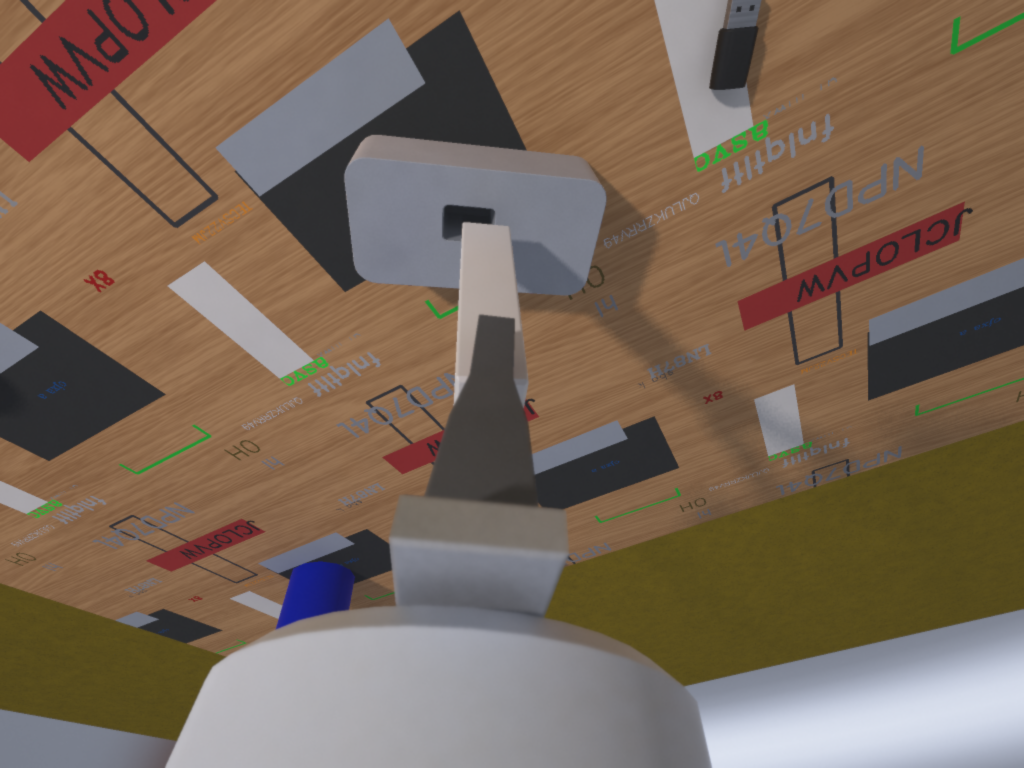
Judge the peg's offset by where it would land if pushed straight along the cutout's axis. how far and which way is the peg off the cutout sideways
7 mm right

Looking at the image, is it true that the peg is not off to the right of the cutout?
No

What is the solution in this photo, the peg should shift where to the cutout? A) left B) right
A

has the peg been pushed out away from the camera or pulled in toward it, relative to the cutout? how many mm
pushed out away from the camera, 1 mm
